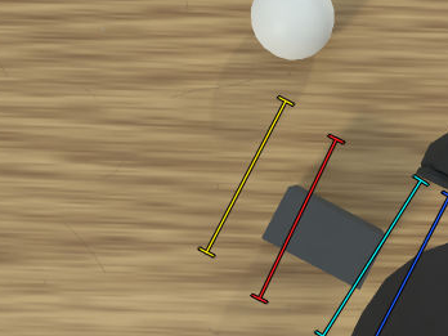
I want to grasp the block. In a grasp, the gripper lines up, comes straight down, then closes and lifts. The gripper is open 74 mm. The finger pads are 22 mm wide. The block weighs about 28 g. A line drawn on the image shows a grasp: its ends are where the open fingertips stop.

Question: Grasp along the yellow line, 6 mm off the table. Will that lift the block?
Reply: No.
